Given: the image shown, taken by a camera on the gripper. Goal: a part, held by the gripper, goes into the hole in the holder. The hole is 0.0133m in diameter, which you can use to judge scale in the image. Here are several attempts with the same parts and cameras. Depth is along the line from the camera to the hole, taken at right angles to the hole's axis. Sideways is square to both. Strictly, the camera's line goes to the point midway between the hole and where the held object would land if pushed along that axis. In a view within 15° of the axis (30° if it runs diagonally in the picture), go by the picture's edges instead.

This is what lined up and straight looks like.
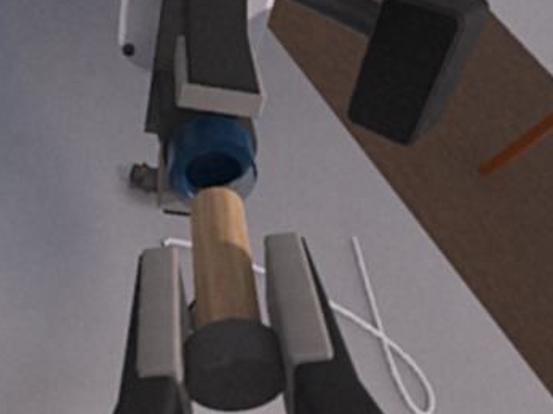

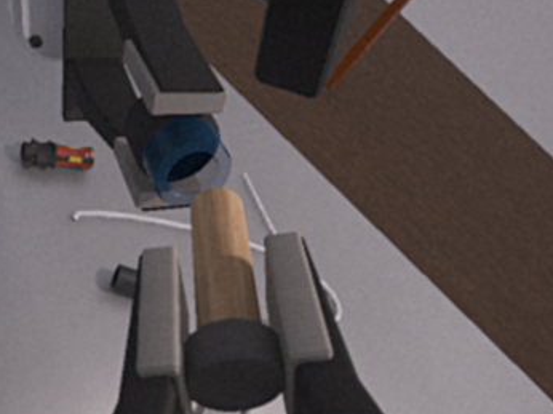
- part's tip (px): (216, 209)
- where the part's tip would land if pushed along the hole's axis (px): (186, 154)

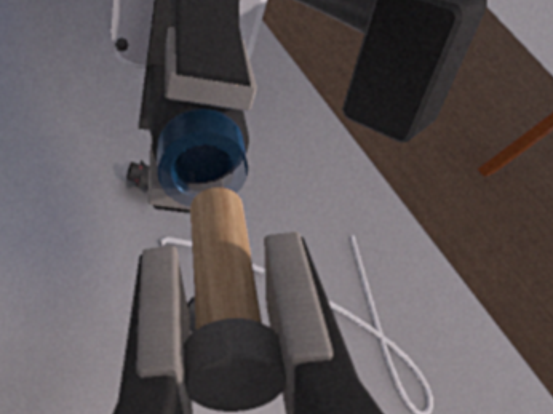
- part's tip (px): (216, 209)
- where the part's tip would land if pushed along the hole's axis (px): (213, 181)

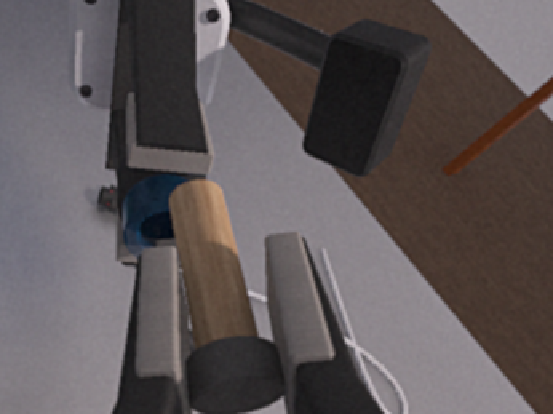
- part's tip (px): (196, 199)
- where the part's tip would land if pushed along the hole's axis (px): (193, 185)

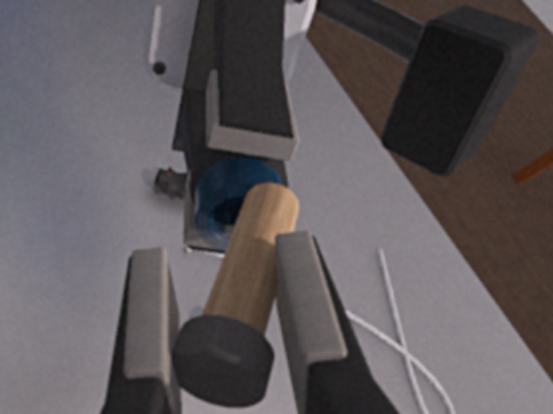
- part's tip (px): (272, 204)
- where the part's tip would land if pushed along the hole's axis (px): (271, 197)

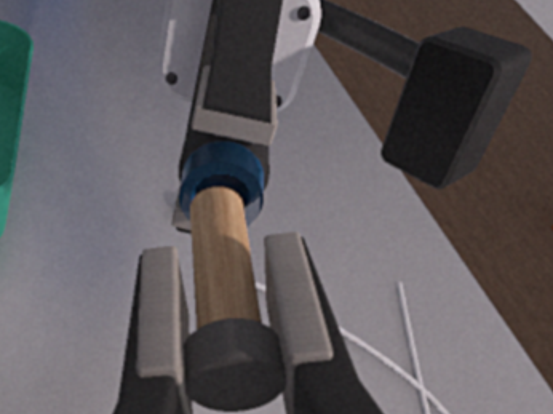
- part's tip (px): (216, 209)
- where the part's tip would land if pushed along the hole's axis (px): (219, 178)

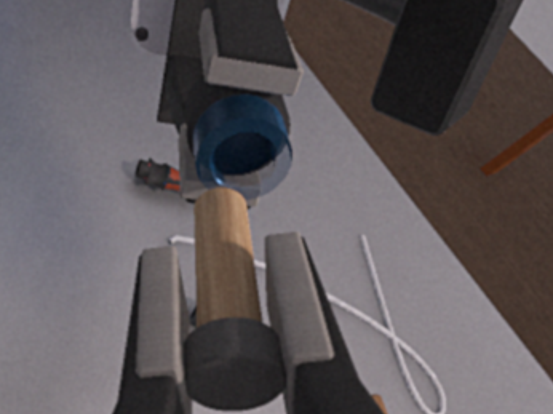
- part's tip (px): (219, 209)
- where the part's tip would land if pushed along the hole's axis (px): (218, 194)

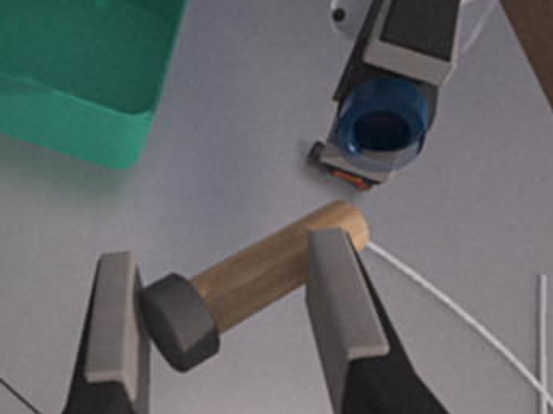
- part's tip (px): (346, 225)
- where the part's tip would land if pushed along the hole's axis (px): (370, 136)
